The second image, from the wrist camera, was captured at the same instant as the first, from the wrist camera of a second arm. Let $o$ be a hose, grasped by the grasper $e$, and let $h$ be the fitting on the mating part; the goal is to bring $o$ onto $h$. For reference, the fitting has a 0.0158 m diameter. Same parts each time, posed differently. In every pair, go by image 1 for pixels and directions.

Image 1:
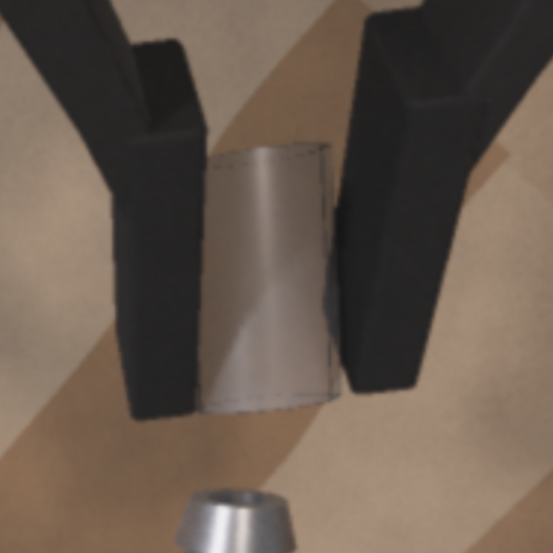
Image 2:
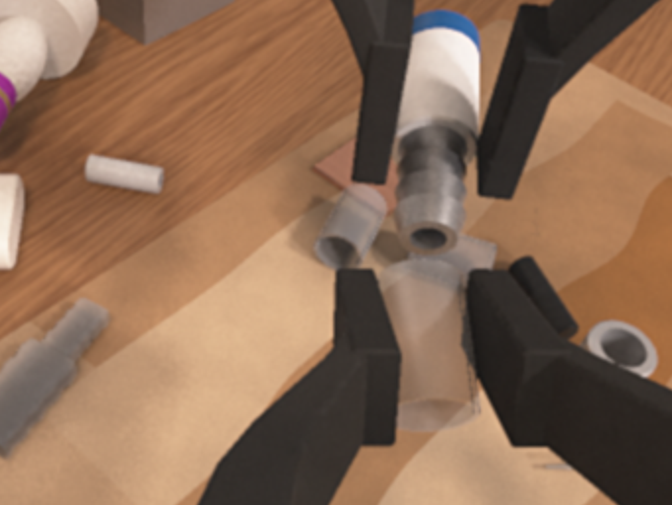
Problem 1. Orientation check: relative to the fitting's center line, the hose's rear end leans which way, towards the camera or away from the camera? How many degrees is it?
0.6° away
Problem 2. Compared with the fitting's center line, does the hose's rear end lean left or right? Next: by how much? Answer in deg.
8.1° left
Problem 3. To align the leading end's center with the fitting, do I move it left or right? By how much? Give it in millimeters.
2 mm left
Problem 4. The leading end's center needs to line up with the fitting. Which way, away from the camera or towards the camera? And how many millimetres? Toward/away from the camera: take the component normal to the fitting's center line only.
1 mm away
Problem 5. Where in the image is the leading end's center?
(265, 403)

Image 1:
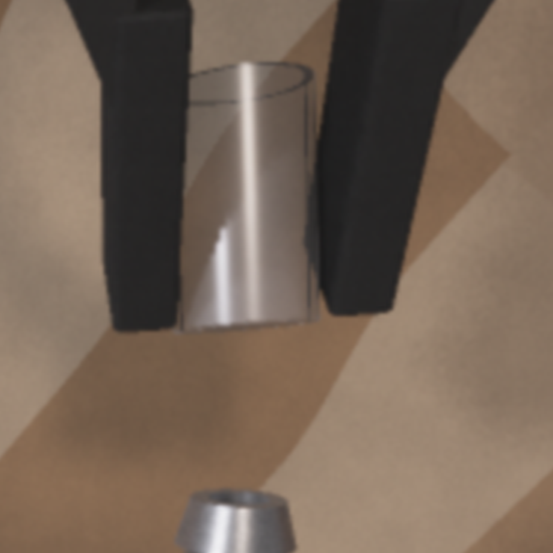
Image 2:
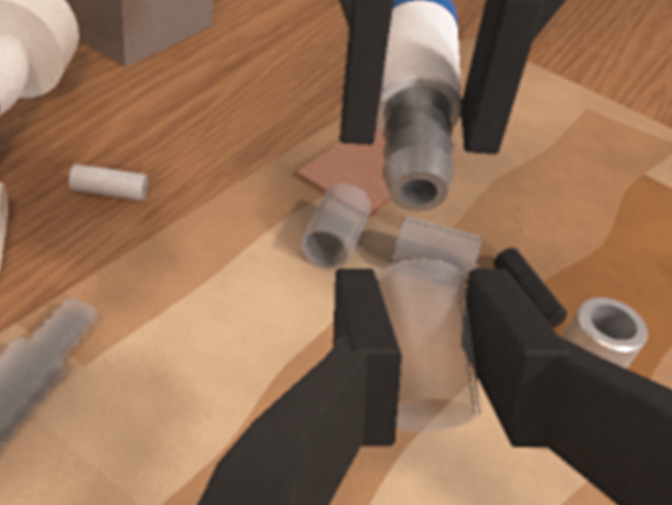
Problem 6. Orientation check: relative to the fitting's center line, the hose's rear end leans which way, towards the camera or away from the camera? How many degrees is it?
5.5° away
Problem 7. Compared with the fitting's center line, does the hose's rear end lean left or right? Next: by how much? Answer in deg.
6.4° left
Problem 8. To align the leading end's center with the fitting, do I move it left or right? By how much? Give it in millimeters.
1 mm right
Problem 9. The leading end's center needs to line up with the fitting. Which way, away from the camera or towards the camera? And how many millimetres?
4 mm towards
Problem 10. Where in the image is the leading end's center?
(245, 327)

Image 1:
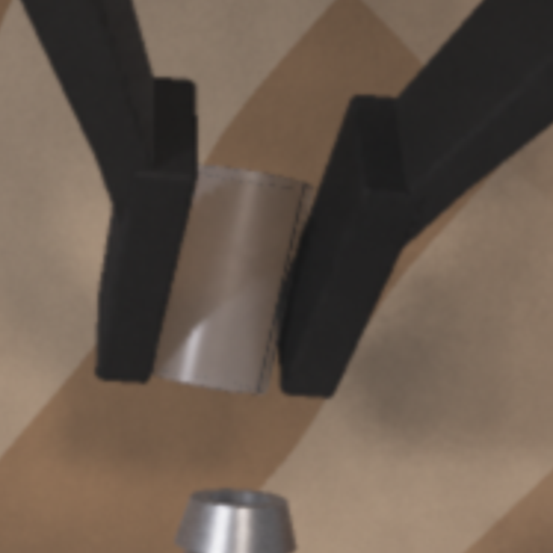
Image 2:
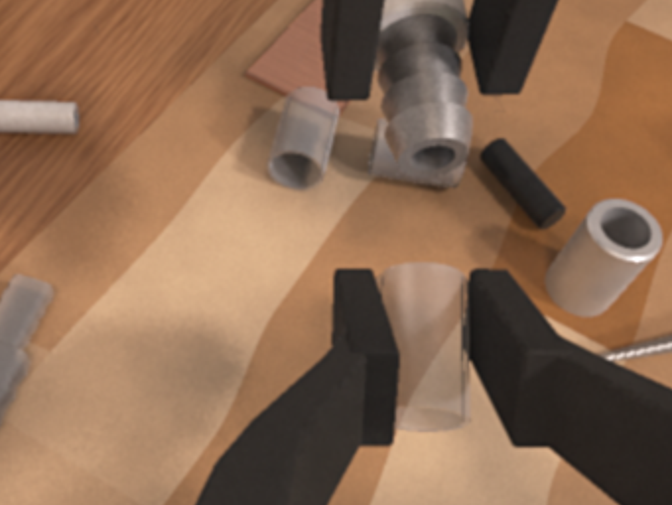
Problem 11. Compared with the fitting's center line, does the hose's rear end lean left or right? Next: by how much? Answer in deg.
7.9° right
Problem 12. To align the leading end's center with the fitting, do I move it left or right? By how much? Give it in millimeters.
6 mm right
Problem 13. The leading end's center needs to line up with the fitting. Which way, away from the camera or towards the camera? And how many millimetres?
26 mm towards
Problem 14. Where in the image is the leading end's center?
(204, 382)
